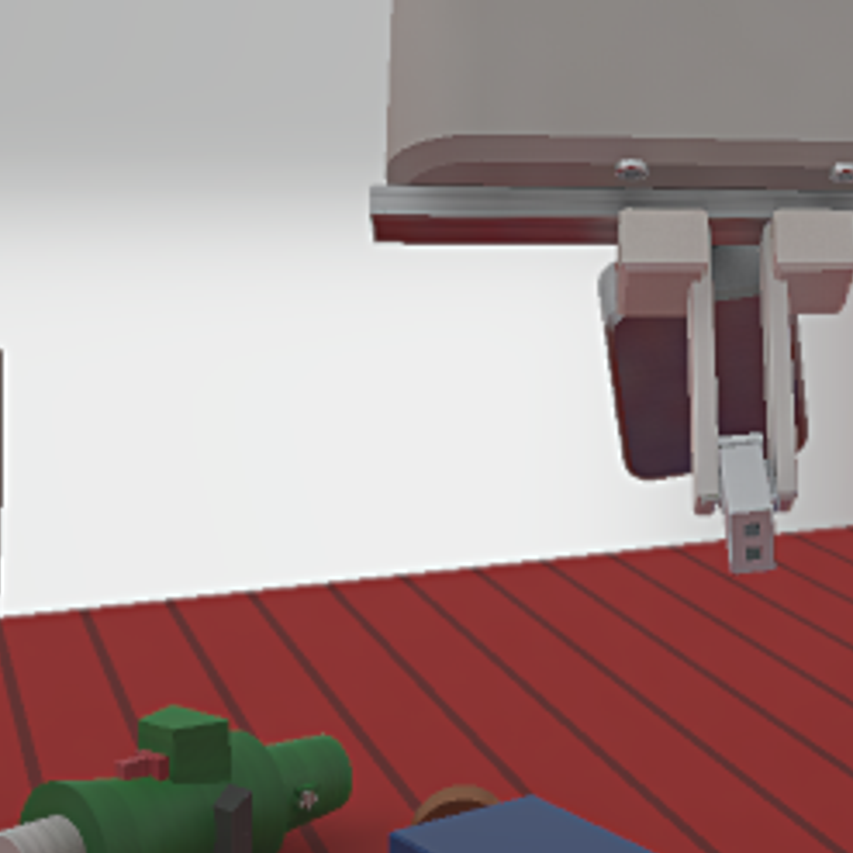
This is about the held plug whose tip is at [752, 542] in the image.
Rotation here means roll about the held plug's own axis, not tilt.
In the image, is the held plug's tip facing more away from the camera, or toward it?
Toward
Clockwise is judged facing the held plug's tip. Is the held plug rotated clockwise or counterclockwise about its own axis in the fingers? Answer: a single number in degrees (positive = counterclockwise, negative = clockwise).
5
